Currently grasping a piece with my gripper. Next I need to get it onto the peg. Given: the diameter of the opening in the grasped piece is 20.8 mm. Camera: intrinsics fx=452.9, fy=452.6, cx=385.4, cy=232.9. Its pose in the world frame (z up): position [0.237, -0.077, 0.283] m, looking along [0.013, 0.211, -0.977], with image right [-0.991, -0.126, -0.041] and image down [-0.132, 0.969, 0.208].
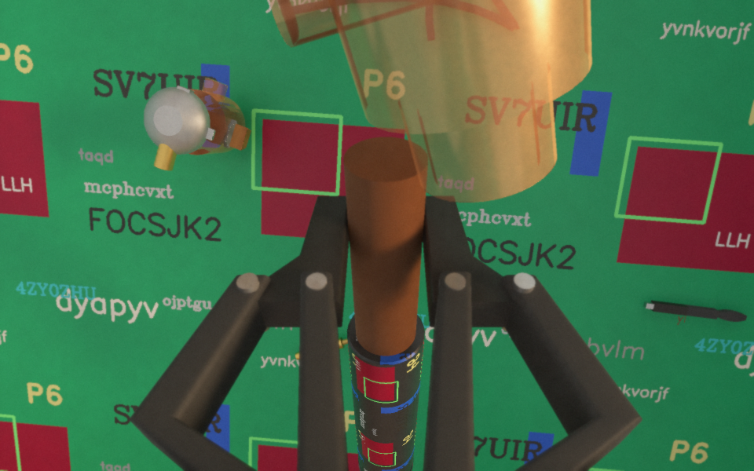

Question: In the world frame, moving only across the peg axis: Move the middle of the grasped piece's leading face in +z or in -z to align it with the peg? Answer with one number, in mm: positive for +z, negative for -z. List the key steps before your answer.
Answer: Move right ≈ -21.6 mm, along [-1.00, -0.07, 0.06]
Move away from the camera ≈ 14.7 mm, along [-0.02, -0.49, -0.87]
z: -21.6 × 0.06 + 14.7 × -0.87 = -14.1 mm
So: -14.1
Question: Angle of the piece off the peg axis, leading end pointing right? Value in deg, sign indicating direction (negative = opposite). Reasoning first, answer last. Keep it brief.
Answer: Leading end at (485, 165)
20 mm back along its center line: (467, 65)
If it were straight, that would be at (502, 65)
The difference has a component of 33.5 px left
At about 5.89 px/mm, that's 33.5 / 5.89 = 5.7 mm
Its back end leans asin(5.7 / 20) = 17° that way, so its leading end points right
So: +17
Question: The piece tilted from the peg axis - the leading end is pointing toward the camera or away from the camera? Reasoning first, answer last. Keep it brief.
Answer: If it were straight, the piece would be seen about 58° from end-on
It's seen about 62° from end-on
Its back end leans 62 - 58 = 4° away from the camera, so its leading end points toward the camera
So: toward
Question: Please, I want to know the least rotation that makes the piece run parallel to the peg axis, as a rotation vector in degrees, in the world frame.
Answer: [-5, -8, -14]
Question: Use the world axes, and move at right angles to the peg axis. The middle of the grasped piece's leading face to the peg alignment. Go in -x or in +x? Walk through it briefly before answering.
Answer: Move right ≈ -21.6 mm, along [-1.00, -0.07, 0.06]
Move away from the camera ≈ 14.7 mm, along [-0.02, -0.49, -0.87]
x: -21.6 × -1.0 + 14.7 × -0.02 = 21.3 mm
So: +x
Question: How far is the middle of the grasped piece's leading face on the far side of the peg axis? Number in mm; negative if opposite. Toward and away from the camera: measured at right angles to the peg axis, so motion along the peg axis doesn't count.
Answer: -14.7
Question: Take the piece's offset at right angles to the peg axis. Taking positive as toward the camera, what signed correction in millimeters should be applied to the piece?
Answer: -14.7 mm
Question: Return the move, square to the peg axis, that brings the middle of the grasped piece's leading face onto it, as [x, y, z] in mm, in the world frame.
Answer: [21.2, -5.7, -14.1]
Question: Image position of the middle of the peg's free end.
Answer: (385, 157)
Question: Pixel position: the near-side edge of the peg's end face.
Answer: (380, 181)
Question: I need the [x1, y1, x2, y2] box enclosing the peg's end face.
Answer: [343, 137, 428, 181]
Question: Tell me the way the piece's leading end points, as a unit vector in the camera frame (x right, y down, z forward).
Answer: [0.27, 0.79, 0.55]
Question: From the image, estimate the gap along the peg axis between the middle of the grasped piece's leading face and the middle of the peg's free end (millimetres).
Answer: 8.8 mm
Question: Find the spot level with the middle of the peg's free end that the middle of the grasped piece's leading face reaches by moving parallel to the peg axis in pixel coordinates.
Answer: (479, 200)
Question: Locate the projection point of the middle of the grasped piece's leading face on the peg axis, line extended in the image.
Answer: (385, 124)
